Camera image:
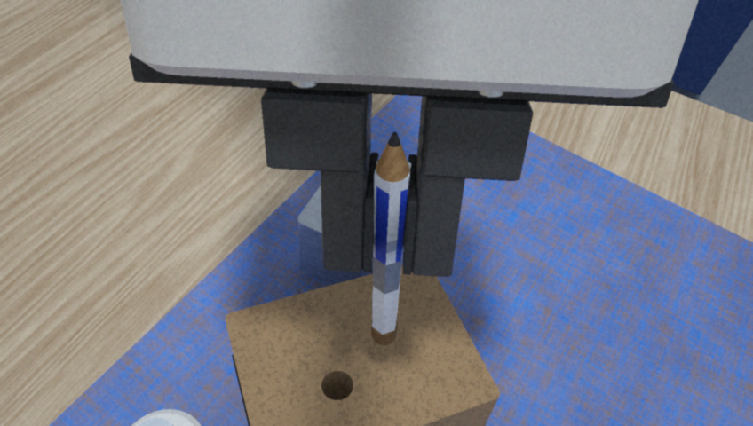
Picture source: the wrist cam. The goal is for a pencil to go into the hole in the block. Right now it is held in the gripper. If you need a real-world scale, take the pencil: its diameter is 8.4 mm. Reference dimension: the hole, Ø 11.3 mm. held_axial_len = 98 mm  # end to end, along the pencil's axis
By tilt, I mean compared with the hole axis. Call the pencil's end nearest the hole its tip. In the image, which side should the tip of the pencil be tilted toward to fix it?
Left

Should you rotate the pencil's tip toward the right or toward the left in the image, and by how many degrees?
Toward the left, 2.3°

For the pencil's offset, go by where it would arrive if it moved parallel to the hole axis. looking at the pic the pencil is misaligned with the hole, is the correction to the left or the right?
to the left

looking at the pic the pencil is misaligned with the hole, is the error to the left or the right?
to the right

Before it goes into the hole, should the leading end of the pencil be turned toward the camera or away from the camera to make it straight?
toward

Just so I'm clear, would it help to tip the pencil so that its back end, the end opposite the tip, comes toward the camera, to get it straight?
No

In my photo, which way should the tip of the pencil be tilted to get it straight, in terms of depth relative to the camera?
Toward the camera

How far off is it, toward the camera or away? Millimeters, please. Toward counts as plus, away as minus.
-8 mm
